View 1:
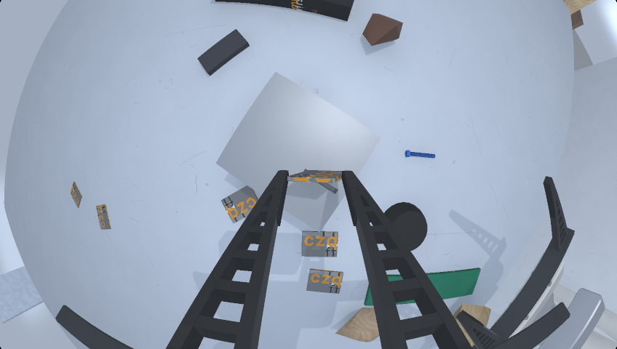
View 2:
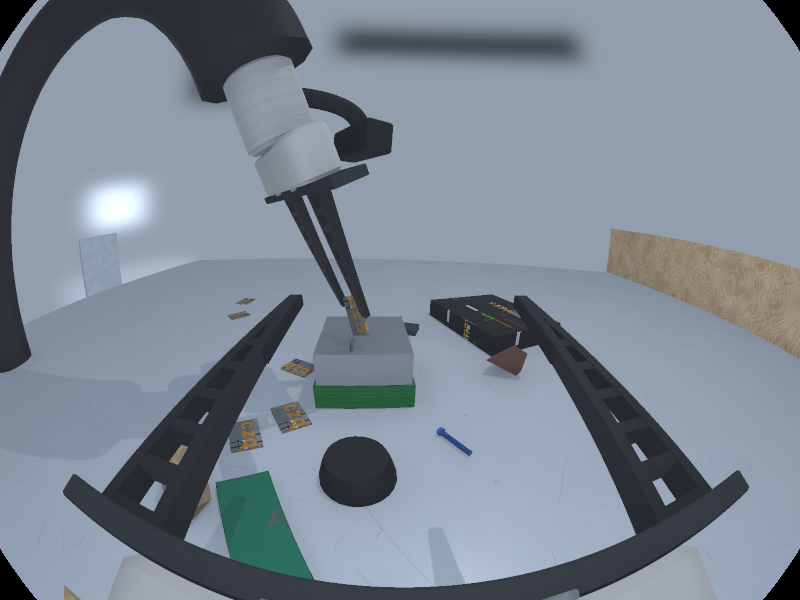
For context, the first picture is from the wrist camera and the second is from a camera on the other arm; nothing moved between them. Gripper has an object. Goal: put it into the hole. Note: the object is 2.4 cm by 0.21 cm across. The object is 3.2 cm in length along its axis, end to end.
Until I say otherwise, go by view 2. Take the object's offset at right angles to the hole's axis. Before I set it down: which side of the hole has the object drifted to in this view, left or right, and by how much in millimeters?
Right, 7.2 millimeters

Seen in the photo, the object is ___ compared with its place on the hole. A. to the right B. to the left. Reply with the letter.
A

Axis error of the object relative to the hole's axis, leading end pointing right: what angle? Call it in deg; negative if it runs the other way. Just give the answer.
+14

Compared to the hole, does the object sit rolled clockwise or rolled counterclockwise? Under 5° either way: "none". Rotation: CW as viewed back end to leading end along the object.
counterclockwise

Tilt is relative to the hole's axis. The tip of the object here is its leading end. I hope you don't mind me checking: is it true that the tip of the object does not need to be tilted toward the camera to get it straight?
Yes

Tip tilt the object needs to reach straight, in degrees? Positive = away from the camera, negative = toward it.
+15°
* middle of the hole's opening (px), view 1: [320, 181]
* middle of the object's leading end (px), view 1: [327, 172]
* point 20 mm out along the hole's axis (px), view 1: [322, 184]
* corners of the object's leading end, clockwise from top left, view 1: [308, 170], [346, 171], [346, 174], [308, 173]
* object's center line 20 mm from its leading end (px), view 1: [317, 176]
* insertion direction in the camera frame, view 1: [0.01, -0.04, 1.00]
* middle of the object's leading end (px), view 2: [361, 335]
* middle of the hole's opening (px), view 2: [352, 344]
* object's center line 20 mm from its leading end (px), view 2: [354, 310]
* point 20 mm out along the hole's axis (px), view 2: [351, 320]
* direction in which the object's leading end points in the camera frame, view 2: [0.25, 0.97, 0.06]
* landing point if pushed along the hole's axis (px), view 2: [361, 344]
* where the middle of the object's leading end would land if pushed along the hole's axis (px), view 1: [326, 171]

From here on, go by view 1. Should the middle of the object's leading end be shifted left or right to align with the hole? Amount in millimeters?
3.8 mm left
